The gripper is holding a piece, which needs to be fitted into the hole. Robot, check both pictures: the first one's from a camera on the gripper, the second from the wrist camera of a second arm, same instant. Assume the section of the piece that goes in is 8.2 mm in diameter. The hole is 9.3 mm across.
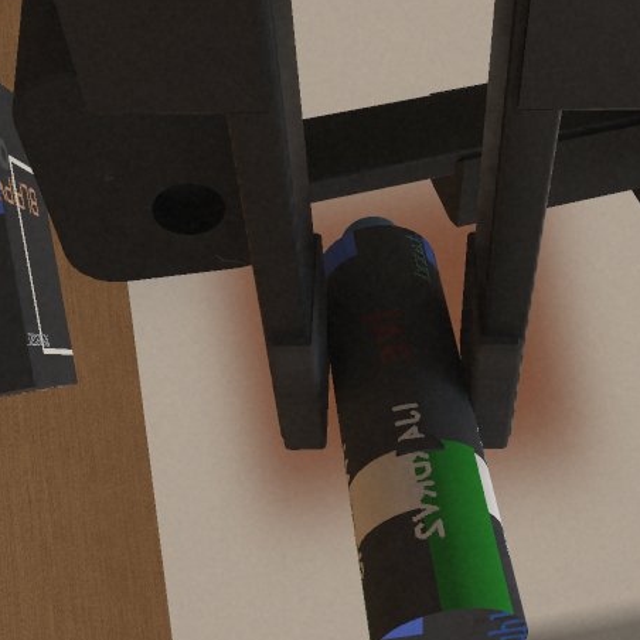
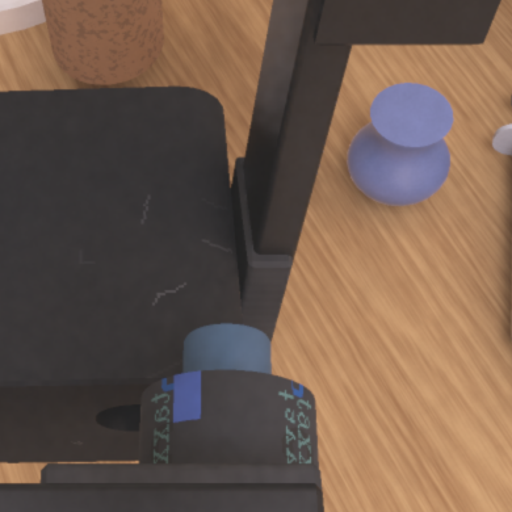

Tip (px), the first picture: (370, 237)
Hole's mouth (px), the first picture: (189, 209)
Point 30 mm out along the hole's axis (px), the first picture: (199, 402)
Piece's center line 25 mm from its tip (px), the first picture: (398, 379)
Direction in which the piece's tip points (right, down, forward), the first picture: [-0.14, -0.76, 0.64]
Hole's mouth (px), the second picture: (135, 418)
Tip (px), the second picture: (226, 340)
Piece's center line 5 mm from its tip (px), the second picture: (227, 390)
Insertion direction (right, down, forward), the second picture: [-0.01, -0.88, 0.48]
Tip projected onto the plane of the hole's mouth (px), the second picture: (226, 334)
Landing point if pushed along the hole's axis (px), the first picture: (369, 234)
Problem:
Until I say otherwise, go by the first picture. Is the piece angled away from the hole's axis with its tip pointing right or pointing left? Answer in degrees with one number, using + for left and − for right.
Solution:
0
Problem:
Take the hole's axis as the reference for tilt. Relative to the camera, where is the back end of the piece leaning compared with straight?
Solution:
Toward the camera
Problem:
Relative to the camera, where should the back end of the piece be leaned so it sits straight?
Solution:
Away from the camera
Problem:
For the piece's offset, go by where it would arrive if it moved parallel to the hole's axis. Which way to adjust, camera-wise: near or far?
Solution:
Near.
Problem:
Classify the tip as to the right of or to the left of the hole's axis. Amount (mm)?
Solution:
Right, 23.3 mm
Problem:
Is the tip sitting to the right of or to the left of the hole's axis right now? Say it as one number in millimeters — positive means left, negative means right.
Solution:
-23.3
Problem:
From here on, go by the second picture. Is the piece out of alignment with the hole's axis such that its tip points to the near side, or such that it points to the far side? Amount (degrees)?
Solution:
0°
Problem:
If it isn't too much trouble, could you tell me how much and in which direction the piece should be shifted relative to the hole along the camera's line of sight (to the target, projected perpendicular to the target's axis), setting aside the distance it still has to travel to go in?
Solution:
22.7 mm away from the camera
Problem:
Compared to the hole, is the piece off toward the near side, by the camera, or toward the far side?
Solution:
Toward the near side, 22.7 mm.
